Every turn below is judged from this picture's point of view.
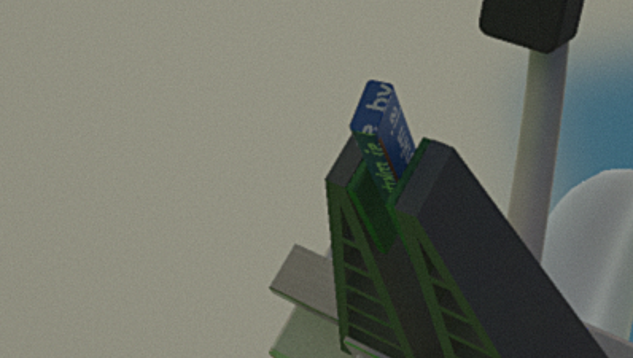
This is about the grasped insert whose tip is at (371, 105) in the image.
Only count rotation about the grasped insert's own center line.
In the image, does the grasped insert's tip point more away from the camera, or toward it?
toward
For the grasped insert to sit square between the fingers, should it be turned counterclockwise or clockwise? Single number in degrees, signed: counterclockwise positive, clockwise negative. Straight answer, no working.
-9
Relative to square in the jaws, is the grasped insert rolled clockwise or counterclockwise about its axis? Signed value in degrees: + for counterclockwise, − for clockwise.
9
